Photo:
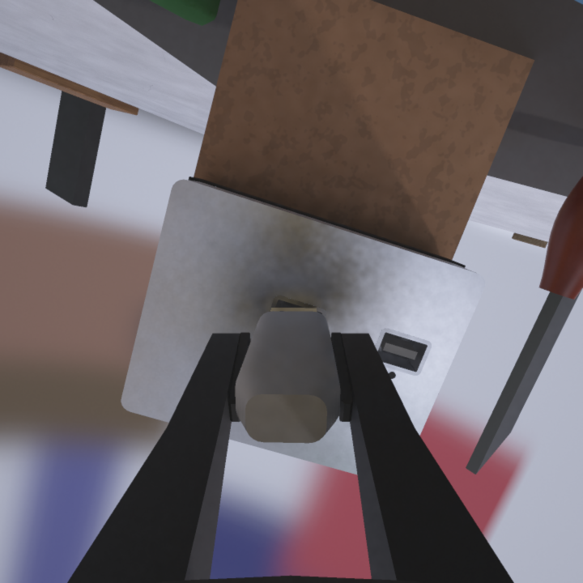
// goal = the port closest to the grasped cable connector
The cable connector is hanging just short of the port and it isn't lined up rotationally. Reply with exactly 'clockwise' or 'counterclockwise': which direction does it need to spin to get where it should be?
clockwise
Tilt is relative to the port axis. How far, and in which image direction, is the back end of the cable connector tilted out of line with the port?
2° to the left
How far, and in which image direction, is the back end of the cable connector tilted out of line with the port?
2° to the left
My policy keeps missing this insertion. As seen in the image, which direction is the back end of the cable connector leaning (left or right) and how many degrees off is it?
Left, 2 degrees
